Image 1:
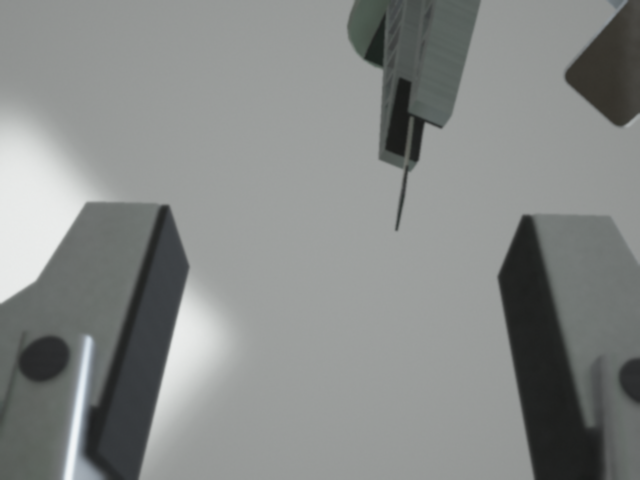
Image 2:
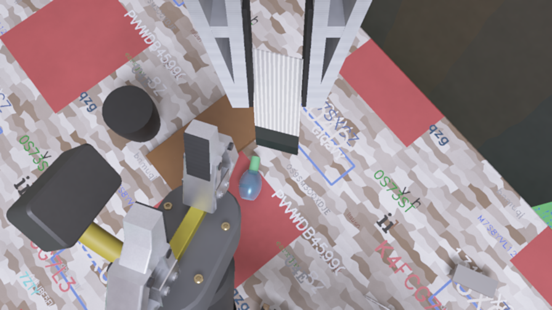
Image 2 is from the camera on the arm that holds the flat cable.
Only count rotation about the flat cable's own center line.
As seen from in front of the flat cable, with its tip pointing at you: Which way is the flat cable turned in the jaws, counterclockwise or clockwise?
Counterclockwise
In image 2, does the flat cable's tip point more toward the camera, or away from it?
Away
